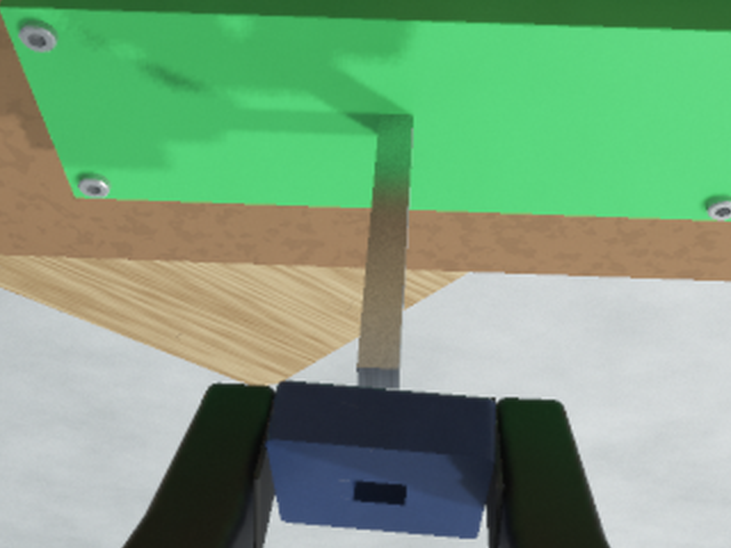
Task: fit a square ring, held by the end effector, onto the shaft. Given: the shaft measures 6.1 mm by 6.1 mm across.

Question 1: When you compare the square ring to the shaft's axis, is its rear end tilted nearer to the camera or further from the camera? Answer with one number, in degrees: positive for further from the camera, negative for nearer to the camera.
0.2
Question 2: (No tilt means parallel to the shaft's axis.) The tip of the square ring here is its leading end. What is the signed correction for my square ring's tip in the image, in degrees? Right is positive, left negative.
-2.2°
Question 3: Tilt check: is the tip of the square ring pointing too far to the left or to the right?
right
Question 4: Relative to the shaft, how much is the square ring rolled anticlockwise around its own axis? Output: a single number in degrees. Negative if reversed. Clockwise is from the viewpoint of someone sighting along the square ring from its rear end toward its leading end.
-1.5
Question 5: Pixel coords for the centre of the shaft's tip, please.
[378, 378]
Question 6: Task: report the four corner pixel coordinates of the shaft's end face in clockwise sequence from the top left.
[356, 367], [398, 368], [399, 388], [358, 387]
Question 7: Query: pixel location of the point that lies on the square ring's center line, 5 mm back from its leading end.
[381, 470]
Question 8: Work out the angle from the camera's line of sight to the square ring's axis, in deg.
66.5
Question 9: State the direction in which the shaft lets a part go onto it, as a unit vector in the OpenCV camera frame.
[0.03, -0.71, 0.70]
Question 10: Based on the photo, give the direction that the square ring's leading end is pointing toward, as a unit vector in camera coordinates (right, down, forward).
[0.07, -0.71, 0.70]
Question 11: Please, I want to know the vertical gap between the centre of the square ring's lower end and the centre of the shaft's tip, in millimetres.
8
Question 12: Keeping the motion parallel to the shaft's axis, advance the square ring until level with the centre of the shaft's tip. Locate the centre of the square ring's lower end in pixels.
[389, 378]
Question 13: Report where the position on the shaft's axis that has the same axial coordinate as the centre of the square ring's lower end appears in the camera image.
[374, 434]
